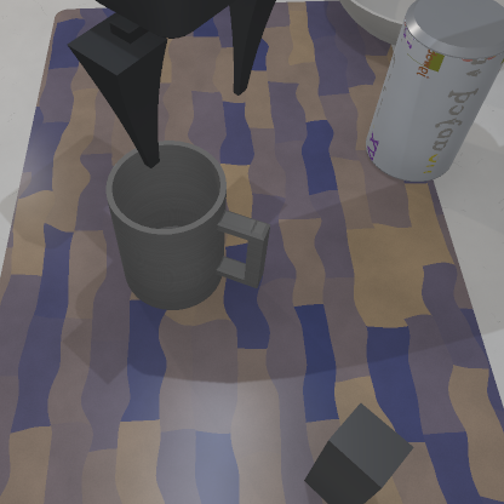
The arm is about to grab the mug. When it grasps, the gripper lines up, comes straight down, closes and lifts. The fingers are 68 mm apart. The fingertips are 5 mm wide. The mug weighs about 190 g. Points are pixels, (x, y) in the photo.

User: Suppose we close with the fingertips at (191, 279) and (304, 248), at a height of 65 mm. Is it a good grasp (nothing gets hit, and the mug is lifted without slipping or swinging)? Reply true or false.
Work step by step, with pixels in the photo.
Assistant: Way in: clear.
Between the pads: nothing. They close 4 mm to the side of it.
Answer: false
